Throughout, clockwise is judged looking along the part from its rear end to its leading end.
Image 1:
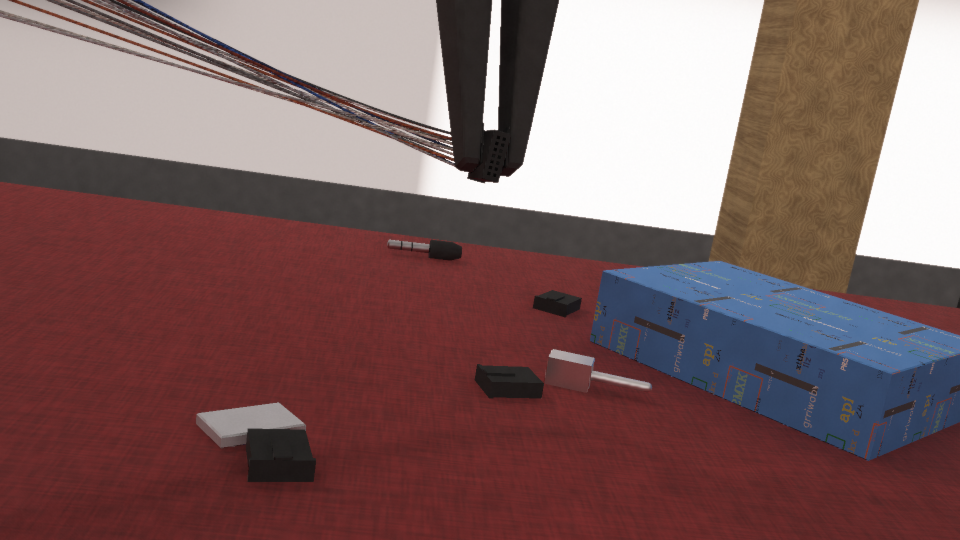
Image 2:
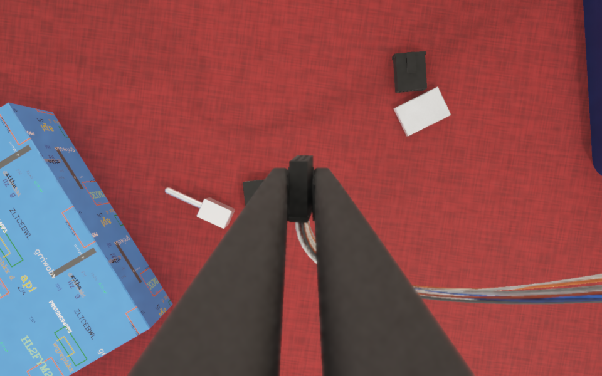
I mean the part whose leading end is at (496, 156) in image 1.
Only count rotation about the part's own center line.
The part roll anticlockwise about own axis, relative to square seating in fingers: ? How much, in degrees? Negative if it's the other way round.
8
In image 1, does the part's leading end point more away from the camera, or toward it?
Toward
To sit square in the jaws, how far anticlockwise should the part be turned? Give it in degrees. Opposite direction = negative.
-8
